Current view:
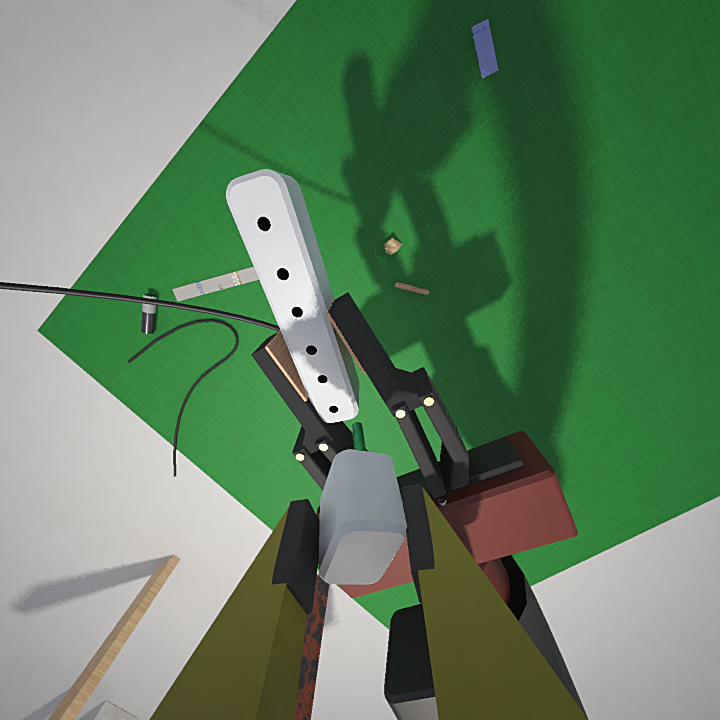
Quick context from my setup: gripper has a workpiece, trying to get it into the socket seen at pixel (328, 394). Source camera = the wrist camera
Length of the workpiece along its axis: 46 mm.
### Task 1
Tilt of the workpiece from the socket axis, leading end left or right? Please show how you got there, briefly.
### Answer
Leading end at (351, 441)
30 mm back along its center line: (357, 507)
If it were straight, that would be at (347, 505)
The difference has a component of 10.4 px right
At about 2.93 px/mm, that's 10.4 / 2.93 = 3.5 mm
Its tail end leans asin(3.5 / 30) = 7° that way, so its leading end points left
Answer: left
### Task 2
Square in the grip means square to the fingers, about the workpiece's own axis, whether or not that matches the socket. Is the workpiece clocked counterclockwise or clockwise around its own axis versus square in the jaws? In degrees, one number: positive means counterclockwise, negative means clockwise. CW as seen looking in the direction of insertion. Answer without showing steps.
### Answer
-29
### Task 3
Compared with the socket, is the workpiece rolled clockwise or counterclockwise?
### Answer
clockwise
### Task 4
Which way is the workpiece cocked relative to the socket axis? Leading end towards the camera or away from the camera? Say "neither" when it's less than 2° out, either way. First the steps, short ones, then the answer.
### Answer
Leading end at (351, 441)
30 mm back along its center line: (357, 507)
If it were straight, that would be at (347, 505)
The difference has a component of 0.7 px away from the camera
At about 1.86 px/mm, that's 0.7 / 1.86 = 0.4 mm
Its tail end leans asin(0.4 / 30) = 1° that way, so its leading end points towards the camera
Answer: neither
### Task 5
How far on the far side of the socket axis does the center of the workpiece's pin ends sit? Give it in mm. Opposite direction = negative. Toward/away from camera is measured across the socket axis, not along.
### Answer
+3.5
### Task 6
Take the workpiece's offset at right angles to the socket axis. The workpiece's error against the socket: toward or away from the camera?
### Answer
Away
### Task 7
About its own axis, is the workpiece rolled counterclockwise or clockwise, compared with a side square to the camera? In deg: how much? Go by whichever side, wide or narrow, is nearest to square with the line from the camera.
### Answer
19° clockwise
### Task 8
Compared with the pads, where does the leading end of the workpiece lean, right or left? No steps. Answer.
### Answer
left
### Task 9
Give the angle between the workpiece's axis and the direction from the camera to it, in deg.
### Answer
46
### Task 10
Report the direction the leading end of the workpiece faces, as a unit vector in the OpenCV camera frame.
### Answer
[-0.10, -0.51, 0.86]
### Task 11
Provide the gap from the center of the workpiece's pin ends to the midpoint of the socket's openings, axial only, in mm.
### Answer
26.6
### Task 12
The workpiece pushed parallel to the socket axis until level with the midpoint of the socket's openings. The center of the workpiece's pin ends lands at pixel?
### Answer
(353, 403)
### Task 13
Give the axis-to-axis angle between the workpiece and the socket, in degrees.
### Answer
7
